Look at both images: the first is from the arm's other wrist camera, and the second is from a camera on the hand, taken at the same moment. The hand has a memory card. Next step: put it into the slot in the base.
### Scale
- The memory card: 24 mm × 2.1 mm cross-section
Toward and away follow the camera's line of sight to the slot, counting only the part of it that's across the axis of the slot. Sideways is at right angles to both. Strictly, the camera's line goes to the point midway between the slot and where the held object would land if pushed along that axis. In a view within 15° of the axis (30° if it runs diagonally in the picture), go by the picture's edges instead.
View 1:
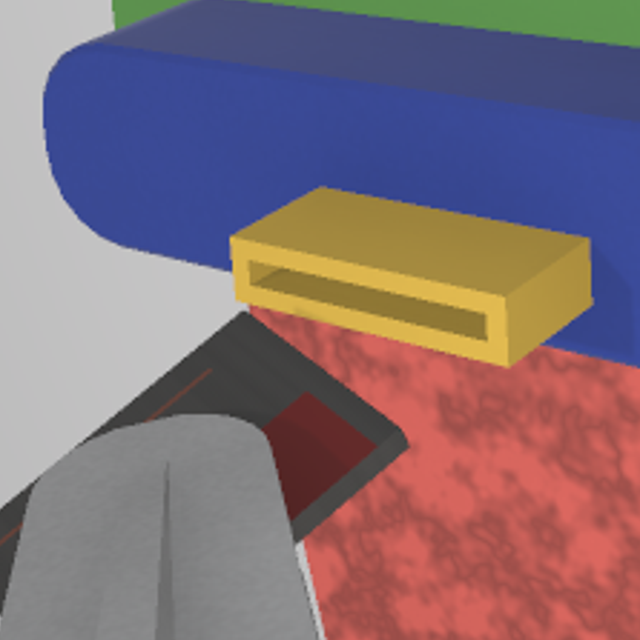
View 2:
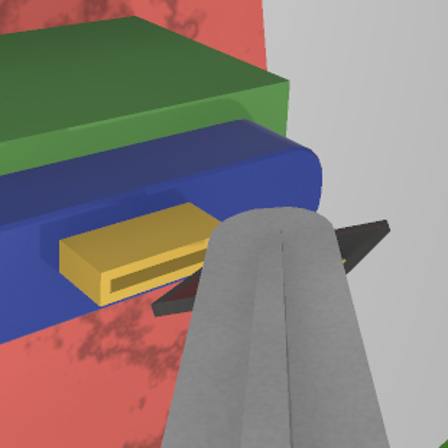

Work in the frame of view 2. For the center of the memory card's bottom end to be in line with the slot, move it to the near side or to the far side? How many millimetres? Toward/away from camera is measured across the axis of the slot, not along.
3 mm to the far side
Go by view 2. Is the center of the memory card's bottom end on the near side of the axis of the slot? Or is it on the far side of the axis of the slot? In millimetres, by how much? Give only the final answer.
3 mm to the near side
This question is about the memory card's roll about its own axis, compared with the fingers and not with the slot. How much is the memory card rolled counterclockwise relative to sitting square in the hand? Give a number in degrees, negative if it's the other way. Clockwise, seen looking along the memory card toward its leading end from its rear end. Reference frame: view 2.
-8.0
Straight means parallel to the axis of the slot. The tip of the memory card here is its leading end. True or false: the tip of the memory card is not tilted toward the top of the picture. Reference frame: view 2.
True
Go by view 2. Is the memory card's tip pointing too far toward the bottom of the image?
Yes
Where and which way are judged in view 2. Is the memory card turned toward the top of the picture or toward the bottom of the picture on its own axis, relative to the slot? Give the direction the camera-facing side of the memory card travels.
down
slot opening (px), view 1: [362, 298]
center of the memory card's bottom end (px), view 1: [323, 372]
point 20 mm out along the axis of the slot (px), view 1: [215, 392]
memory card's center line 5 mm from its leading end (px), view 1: [276, 411]
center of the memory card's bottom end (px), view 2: [191, 281]
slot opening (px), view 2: [170, 266]
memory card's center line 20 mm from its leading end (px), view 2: [294, 263]
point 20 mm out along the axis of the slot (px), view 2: [242, 318]
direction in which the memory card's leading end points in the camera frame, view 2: [-0.84, 0.27, 0.47]
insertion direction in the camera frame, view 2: [-0.64, -0.23, 0.73]
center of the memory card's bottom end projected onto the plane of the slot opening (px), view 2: [159, 258]
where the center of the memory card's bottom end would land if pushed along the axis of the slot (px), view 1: [388, 329]
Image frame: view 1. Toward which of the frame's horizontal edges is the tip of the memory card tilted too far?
Toward the top edge
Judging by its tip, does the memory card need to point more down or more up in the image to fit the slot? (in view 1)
down
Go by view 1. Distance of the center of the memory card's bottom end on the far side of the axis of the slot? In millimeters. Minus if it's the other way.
-1
